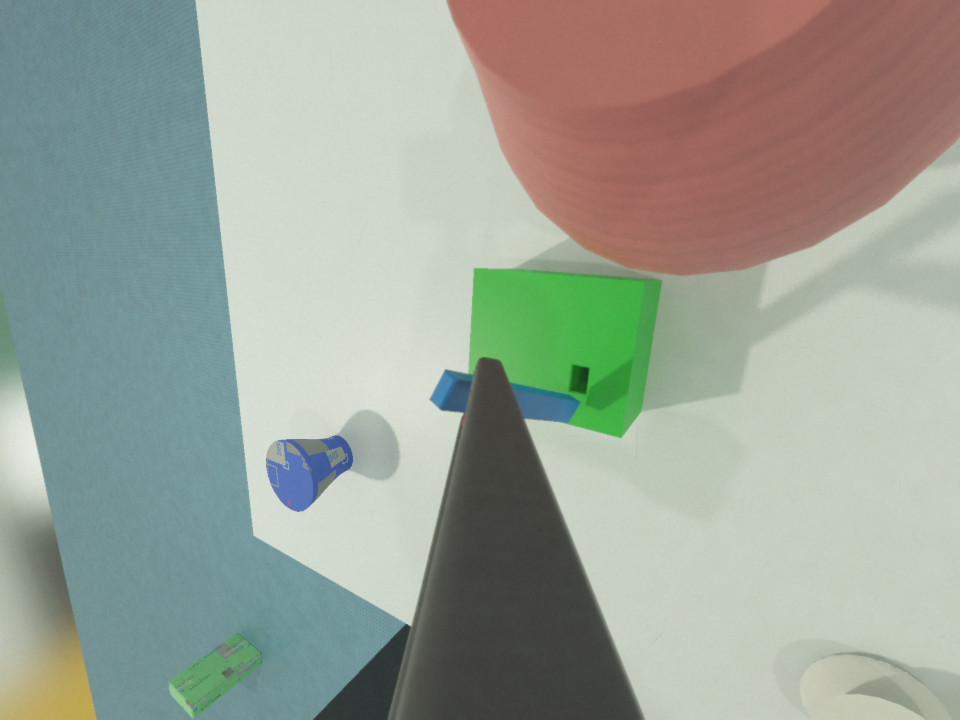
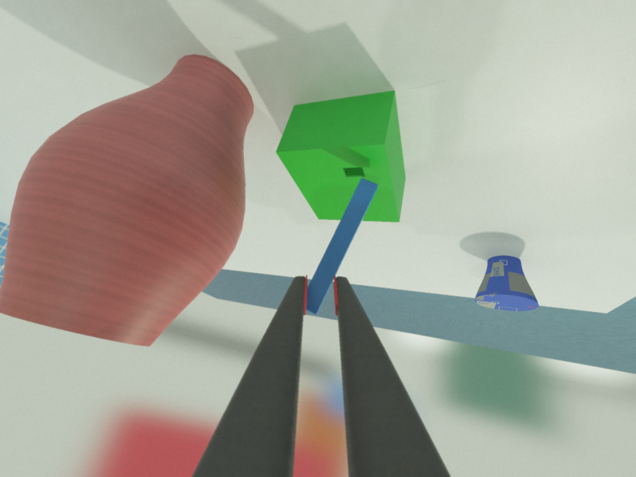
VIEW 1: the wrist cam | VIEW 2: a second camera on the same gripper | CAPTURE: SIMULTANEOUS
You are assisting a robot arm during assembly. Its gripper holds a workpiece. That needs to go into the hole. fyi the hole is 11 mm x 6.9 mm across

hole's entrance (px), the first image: (579, 379)
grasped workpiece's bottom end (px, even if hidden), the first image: (570, 409)
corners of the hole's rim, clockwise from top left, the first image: (572, 365), (589, 368), (585, 394), (569, 390)
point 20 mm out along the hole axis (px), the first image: (561, 391)
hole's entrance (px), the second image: (353, 172)
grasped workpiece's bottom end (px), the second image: (369, 182)
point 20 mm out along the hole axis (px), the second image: (346, 202)
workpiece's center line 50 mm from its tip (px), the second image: (328, 266)
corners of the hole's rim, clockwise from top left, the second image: (342, 168), (361, 167), (364, 176), (345, 176)
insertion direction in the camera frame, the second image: [0.24, -0.88, 0.40]
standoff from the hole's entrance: 0.74 cm
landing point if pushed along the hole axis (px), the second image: (371, 171)
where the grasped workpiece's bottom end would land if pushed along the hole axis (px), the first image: (576, 404)
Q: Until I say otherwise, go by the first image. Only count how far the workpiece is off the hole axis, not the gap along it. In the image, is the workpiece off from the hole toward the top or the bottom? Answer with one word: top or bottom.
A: bottom
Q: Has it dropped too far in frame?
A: Yes
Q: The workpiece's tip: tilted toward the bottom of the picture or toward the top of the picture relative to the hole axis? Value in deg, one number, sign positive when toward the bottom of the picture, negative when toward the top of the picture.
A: 18
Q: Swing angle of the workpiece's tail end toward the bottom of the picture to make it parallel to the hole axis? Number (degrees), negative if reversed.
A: 18
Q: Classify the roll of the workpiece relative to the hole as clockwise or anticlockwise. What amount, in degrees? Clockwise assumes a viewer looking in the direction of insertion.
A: clockwise, 19°
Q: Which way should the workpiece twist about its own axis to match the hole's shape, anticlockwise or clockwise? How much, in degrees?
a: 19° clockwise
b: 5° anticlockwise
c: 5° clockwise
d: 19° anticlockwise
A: d
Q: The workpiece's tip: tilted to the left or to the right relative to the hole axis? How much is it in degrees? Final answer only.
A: right, 8°
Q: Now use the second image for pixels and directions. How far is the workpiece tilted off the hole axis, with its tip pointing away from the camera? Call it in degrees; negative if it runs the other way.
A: -15
